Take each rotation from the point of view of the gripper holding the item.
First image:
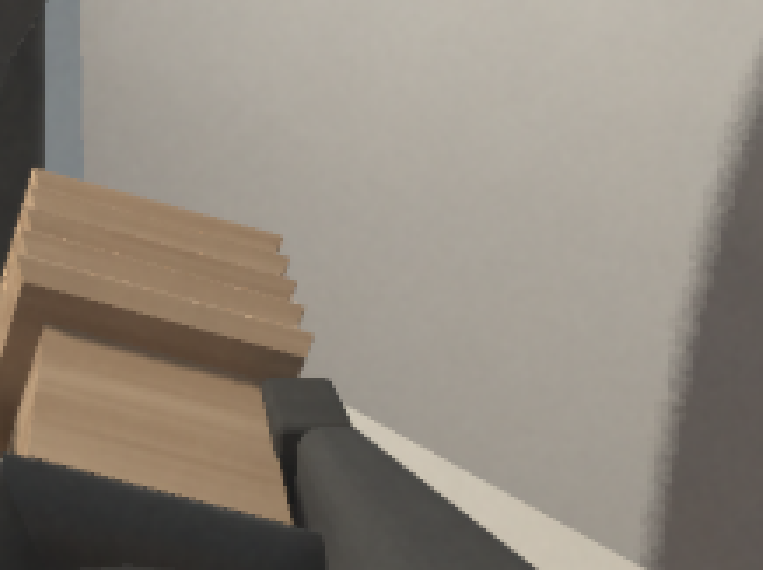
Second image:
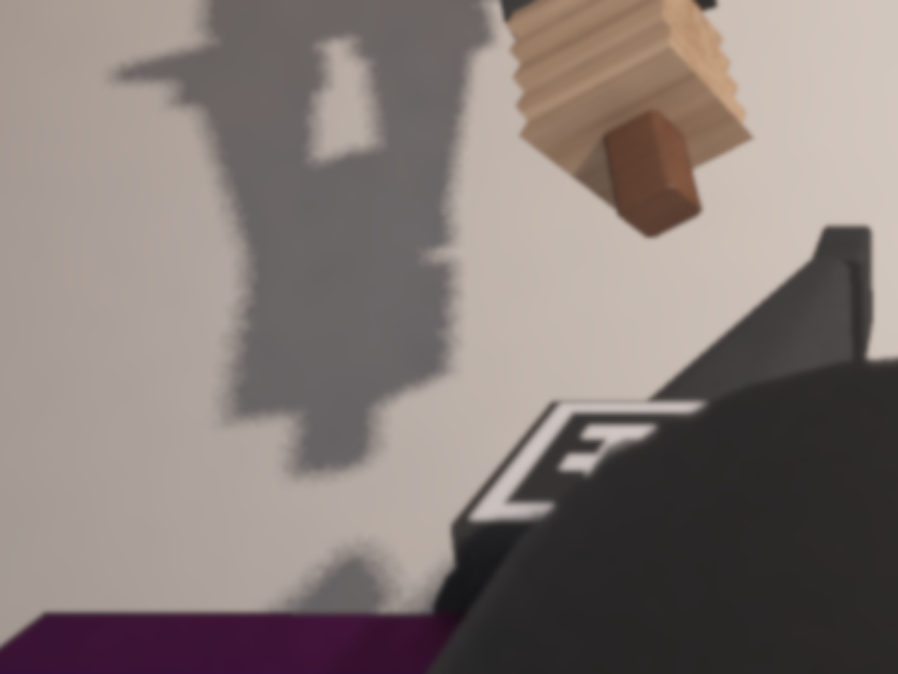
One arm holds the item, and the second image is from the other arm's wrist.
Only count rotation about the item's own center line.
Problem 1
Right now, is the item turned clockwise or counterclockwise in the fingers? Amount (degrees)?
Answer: clockwise, 17°
